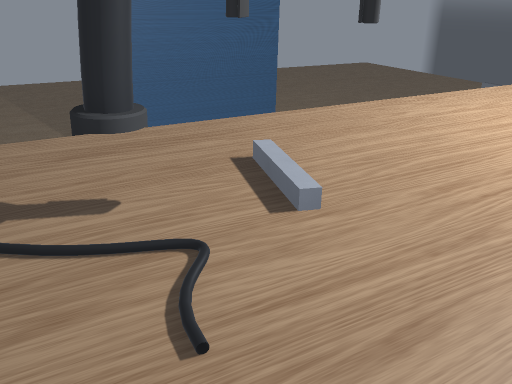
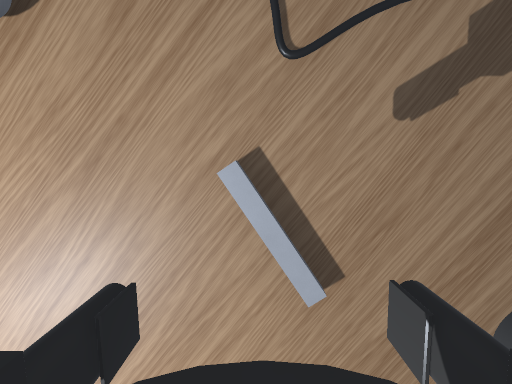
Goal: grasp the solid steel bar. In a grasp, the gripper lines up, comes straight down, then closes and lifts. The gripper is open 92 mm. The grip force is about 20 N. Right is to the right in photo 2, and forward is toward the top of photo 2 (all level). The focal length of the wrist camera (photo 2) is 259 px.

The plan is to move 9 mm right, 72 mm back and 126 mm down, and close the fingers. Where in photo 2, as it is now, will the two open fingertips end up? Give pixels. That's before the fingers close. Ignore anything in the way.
(218, 306) and (322, 305)

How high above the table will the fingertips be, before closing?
10 mm

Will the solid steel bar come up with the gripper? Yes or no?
No
